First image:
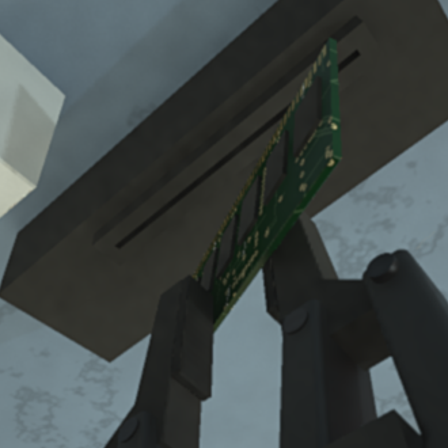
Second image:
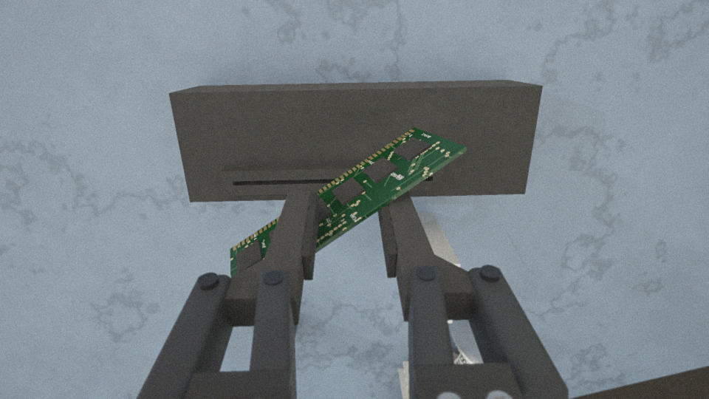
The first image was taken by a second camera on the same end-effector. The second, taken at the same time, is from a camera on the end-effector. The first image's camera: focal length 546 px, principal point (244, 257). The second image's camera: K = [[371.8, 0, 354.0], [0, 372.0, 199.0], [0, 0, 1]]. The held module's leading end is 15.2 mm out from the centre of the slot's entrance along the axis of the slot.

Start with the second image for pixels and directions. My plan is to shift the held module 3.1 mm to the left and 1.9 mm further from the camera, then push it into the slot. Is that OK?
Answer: No. That move goes the wrong way. Swing the held module's tail end 16° to the left and 3° further from the camera, pivoting on its leading end. Turn it 28° clockwise, as seen from its tail end. Move the held module 3.1 mm to the right and 1.9 mm further from the camera. Then guide it straight in.
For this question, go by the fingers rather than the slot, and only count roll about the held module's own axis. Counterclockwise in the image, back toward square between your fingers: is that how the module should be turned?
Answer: No
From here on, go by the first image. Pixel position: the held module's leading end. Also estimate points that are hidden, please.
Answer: (247, 185)
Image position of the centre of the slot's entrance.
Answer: (226, 158)
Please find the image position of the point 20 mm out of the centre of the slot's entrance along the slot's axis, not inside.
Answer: (235, 196)
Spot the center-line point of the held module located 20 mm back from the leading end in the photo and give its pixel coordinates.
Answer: (240, 242)
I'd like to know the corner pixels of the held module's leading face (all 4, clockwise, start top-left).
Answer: (324, 46), (331, 49), (197, 276), (192, 274)
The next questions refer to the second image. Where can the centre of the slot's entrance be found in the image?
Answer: (333, 181)
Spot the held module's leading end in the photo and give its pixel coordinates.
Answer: (324, 188)
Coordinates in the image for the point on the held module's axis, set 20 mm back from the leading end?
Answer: (338, 205)
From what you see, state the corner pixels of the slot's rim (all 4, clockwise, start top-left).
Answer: (236, 181), (428, 176), (428, 180), (237, 185)
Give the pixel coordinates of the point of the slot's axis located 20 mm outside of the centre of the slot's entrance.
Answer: (331, 197)
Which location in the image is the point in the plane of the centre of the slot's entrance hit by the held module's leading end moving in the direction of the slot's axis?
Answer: (326, 176)
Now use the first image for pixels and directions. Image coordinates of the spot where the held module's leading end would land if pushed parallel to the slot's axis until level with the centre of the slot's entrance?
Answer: (239, 157)
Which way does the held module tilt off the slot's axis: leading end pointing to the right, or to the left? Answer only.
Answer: right
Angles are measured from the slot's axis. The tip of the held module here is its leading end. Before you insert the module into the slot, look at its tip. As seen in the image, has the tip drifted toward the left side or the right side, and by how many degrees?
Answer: The right side, 14 degrees
